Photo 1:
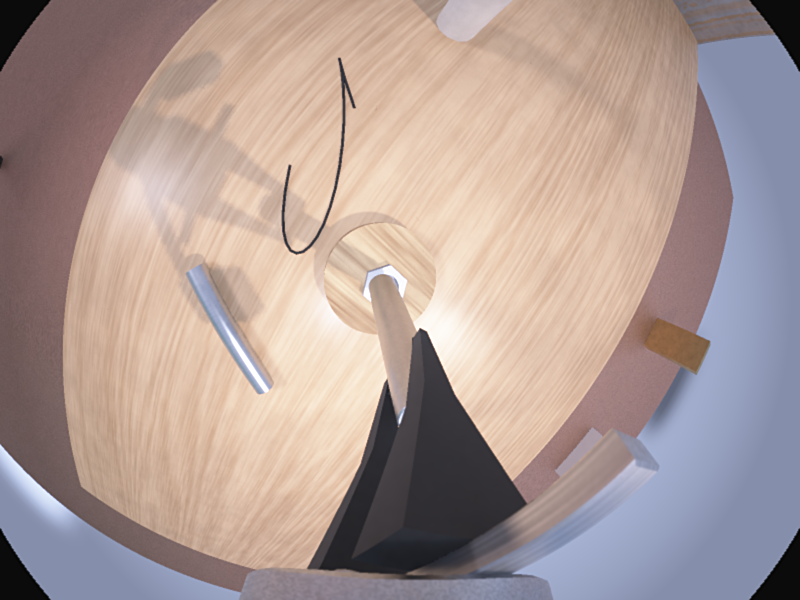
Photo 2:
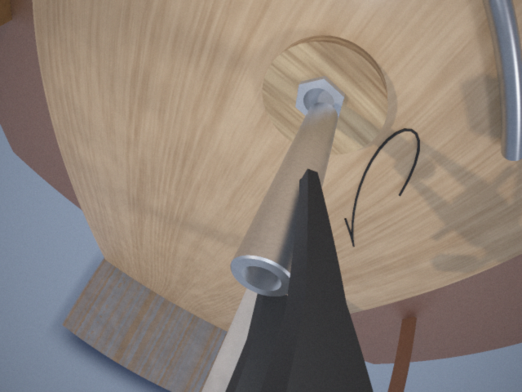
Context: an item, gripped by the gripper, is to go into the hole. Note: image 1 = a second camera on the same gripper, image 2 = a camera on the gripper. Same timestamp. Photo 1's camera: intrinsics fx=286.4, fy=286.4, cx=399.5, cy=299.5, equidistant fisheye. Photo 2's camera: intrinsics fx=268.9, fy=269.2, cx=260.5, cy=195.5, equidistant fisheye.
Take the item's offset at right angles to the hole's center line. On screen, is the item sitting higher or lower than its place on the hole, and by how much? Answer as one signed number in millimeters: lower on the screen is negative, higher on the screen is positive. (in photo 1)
+4.3 mm
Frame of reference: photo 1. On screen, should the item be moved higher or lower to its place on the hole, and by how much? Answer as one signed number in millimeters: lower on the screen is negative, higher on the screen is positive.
-4.3 mm
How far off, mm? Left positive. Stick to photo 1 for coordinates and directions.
5.1 mm
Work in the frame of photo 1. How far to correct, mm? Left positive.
-5.1 mm
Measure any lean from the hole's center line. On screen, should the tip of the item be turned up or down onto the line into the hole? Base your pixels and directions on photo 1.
down
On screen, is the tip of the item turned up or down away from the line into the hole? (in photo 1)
up
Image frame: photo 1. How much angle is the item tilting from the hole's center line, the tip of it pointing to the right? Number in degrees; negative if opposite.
4
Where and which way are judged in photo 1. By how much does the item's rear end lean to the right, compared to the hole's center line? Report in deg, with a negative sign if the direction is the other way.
-4
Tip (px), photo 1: (382, 287)
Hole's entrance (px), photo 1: (385, 287)
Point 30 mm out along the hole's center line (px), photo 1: (393, 297)
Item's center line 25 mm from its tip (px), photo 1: (386, 300)
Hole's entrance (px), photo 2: (318, 102)
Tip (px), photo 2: (322, 116)
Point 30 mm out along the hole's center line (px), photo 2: (309, 123)
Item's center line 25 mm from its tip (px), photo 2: (317, 131)
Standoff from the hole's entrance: 13.4 mm
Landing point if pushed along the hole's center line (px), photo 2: (325, 108)
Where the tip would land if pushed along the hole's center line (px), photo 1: (379, 283)
